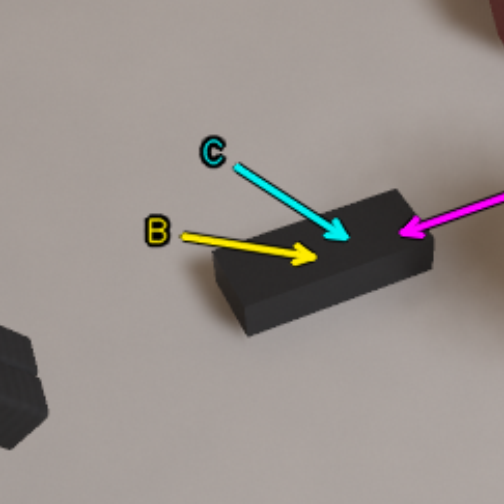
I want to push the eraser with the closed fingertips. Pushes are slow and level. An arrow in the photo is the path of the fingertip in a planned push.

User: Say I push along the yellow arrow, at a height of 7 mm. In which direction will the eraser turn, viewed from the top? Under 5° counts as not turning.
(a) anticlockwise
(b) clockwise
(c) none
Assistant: a
